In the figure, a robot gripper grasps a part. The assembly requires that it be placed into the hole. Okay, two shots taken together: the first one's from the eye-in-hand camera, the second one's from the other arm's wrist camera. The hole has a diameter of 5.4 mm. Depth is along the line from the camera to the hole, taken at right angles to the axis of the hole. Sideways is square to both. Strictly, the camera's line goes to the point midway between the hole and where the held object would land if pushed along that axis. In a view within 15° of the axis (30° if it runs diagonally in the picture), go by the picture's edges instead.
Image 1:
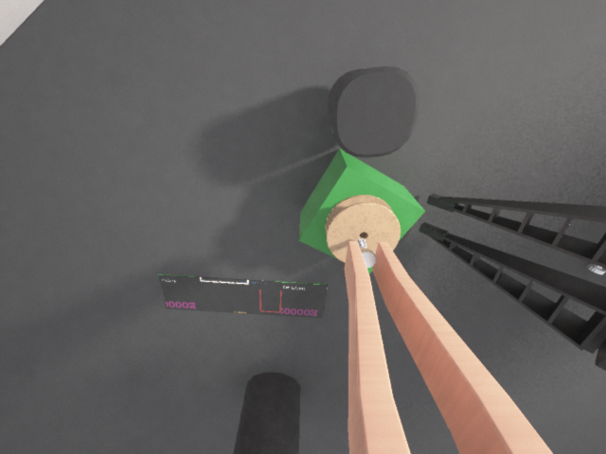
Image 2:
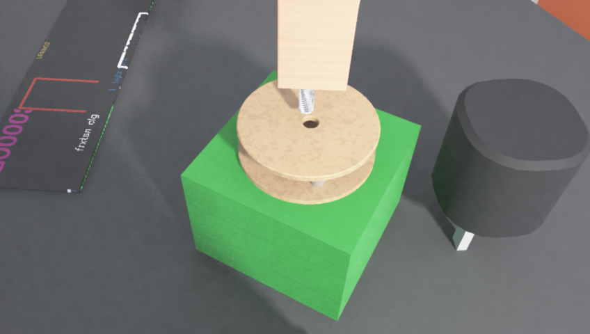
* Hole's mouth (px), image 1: [363, 235]
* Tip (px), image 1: [361, 241]
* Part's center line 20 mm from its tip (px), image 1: [365, 259]
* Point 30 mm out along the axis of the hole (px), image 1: [373, 264]
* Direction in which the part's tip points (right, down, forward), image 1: [0.08, -0.51, 0.86]
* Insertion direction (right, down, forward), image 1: [0.03, -0.51, 0.86]
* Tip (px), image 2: [305, 109]
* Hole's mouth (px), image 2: [310, 121]
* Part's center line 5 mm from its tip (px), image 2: [306, 97]
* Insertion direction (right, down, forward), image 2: [-0.03, 0.64, 0.76]
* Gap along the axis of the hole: 3.9 mm
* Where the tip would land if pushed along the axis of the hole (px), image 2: [305, 117]
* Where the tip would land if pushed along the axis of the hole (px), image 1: [360, 238]

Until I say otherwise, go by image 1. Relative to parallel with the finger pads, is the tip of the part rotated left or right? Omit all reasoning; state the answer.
Right

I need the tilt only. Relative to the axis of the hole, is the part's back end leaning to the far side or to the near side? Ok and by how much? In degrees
Near side, 1°
